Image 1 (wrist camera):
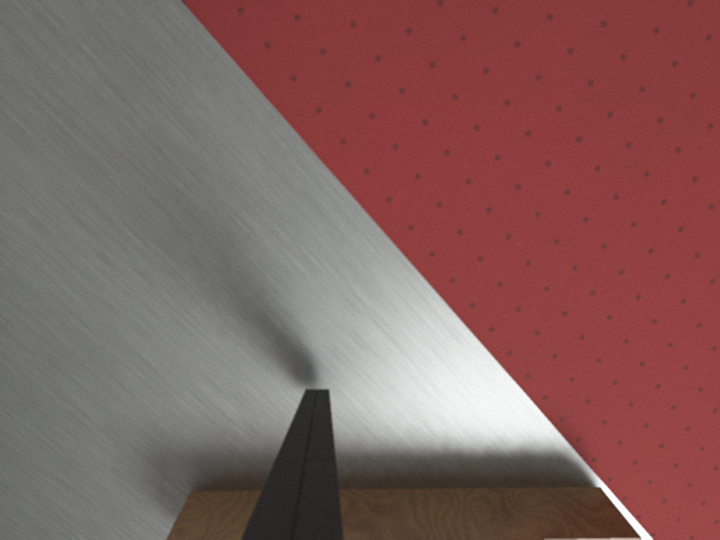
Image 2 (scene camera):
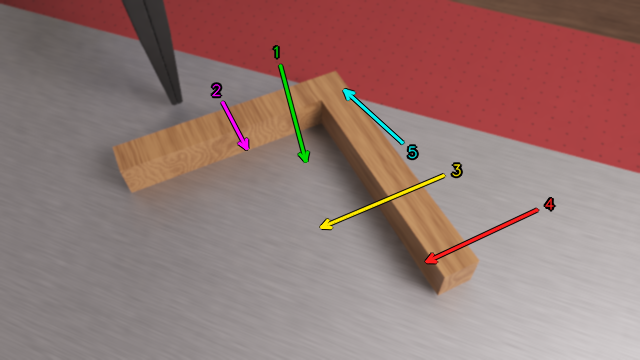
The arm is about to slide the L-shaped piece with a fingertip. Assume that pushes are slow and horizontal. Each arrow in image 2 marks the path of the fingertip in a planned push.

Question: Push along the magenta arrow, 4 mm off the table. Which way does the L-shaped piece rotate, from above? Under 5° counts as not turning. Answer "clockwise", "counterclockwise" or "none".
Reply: counterclockwise
